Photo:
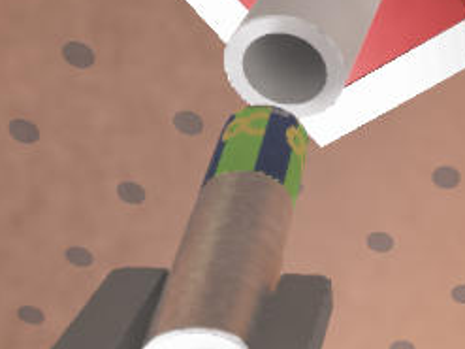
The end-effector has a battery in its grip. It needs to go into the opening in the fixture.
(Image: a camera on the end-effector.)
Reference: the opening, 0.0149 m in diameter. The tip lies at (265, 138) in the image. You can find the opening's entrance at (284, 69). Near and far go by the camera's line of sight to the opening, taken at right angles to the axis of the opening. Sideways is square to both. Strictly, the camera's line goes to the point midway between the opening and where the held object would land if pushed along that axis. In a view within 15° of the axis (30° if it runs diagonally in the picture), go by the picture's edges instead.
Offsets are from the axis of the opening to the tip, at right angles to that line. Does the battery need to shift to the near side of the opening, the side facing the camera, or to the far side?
near
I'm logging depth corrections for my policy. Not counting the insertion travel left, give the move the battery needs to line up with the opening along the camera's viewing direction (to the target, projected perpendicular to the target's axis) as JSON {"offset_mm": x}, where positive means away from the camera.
{"offset_mm": -7.9}
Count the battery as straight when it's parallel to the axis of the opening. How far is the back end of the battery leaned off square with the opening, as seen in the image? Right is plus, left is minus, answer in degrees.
7°
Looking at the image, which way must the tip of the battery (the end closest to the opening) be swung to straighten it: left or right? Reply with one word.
right
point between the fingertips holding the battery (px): (227, 282)
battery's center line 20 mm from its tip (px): (244, 213)
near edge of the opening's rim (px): (301, 38)
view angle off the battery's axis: 36°
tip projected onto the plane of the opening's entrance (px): (281, 108)
